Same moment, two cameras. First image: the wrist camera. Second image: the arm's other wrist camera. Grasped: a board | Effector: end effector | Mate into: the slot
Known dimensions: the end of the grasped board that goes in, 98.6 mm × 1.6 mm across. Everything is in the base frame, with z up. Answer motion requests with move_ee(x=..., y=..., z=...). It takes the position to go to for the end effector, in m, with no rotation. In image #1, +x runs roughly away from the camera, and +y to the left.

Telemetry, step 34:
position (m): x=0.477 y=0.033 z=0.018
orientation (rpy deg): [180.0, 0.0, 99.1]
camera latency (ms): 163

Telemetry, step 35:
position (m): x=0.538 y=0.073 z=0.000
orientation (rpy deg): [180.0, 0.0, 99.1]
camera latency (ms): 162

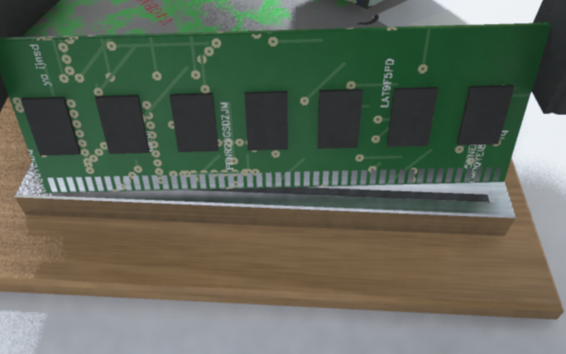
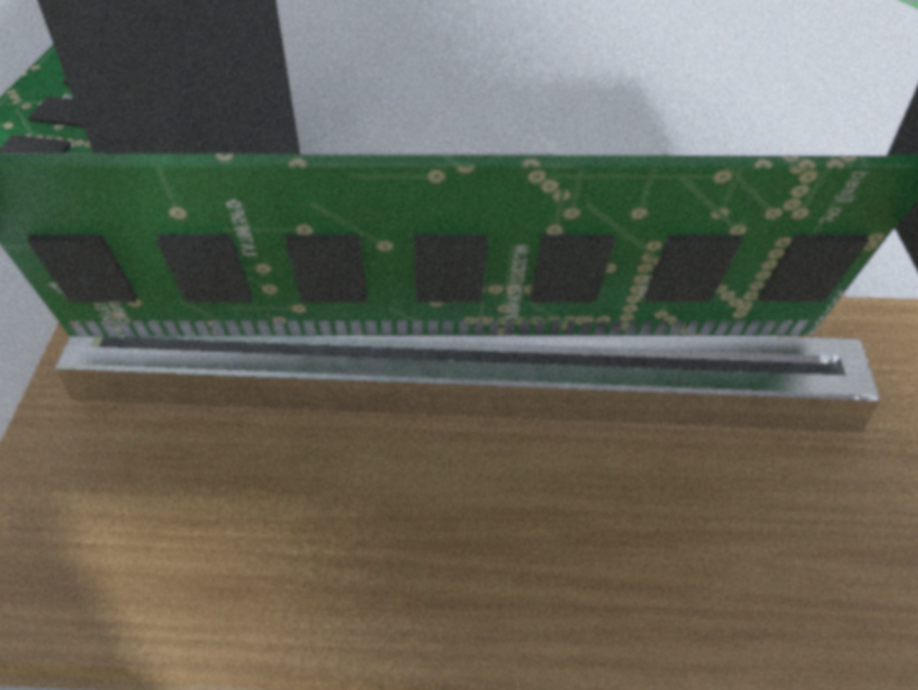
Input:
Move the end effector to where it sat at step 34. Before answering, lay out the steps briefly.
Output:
Now at x=0.538 y=0.073 z=0.000
Move by x=-0.061 y=-0.040 z=0.018
x: 0.538 - 0.061 = 0.477
y: 0.073 - 0.040 = 0.033
z: 0.000 + 0.018 = 0.018
Answer: move_ee(x=0.477, y=0.033, z=0.018)

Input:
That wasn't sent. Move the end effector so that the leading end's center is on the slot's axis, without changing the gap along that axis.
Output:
move_ee(x=0.539, y=0.076, z=0.000)
